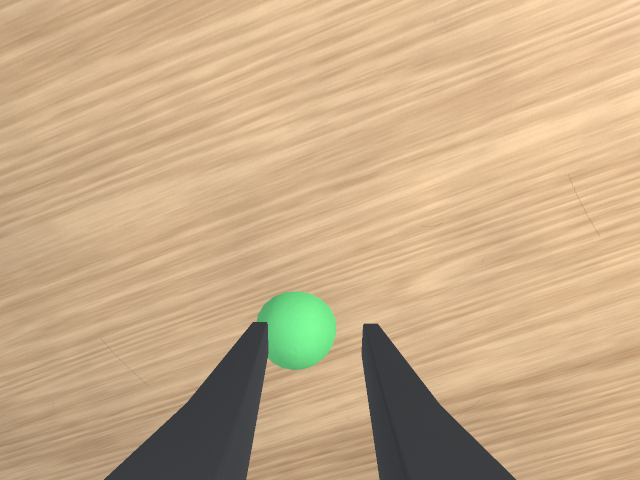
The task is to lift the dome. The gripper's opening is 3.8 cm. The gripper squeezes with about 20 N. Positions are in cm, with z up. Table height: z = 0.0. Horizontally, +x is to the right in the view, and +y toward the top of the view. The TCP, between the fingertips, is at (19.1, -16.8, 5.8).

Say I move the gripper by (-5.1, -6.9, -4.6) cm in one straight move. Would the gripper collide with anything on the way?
No.
